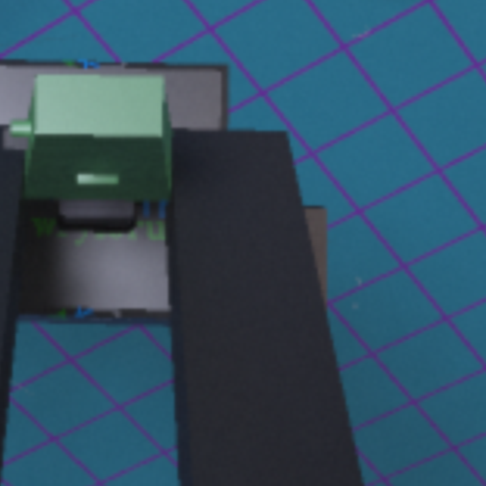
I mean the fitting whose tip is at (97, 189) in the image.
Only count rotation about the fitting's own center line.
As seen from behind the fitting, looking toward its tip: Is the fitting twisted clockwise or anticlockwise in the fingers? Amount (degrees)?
0 degrees
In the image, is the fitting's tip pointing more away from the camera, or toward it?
away
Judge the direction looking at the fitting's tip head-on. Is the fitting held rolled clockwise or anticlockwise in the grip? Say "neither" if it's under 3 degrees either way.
neither
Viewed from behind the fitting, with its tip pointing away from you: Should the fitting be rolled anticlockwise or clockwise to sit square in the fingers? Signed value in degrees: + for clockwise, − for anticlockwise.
0
